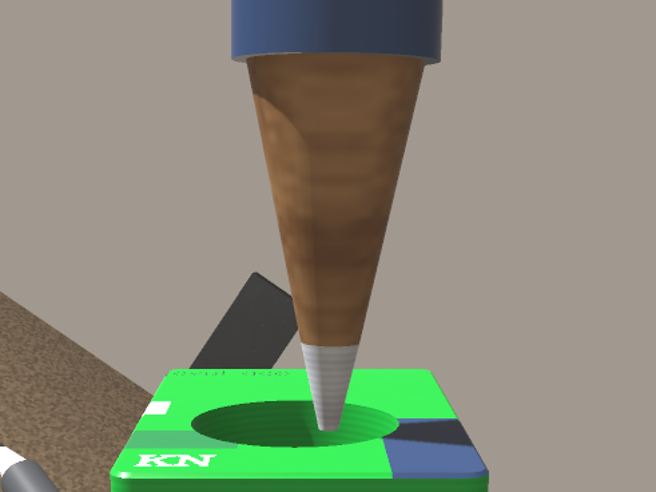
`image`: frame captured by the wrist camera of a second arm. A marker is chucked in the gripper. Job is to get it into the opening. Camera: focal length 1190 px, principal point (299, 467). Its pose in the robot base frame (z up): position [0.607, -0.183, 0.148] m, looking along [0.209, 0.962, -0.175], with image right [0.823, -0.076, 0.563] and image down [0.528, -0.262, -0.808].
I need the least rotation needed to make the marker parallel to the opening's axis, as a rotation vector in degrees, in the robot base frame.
[0, -1, 0]
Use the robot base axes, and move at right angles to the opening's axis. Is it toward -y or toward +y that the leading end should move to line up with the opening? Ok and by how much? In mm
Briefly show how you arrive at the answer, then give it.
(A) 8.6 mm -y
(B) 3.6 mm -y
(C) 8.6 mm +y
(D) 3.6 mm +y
Move to the right ≈ -2.8 mm, along [0.82, -0.09, 0.56]
Move further from the camera ≈ 3.3 mm, along [0.07, 1.00, 0.05]
y: -2.8 × -0.09 + 3.3 × 1.0 = 3.6 mm
Answer: D
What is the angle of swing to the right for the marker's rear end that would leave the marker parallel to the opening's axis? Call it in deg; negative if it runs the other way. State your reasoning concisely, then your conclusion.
Leading end at (328, 429)
30 mm back along its center line: (336, 46)
If it were straight, that would be at (331, 46)
The difference has a component of 5.1 px to the right
At about 13.07 px/mm, that's 5.1 / 13.07 = 0.4 mm
Its rear end leans asin(0.4 / 30) = 1° that way, so its leading end points to the left
Answer: -1
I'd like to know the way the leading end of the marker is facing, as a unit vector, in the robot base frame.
[0.55, -0.01, -0.83]
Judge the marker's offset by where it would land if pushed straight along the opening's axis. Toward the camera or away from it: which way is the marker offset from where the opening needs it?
Toward
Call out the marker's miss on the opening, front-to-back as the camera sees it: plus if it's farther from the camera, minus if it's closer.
-3.3 mm
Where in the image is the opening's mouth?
(294, 421)
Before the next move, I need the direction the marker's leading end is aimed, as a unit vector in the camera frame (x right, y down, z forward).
[-0.01, 0.97, 0.25]
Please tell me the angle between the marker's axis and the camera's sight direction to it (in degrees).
77°
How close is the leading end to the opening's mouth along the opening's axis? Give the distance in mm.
0.2 mm
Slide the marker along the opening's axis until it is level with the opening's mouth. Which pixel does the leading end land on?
(328, 430)
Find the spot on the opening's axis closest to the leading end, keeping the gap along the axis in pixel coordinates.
(294, 420)
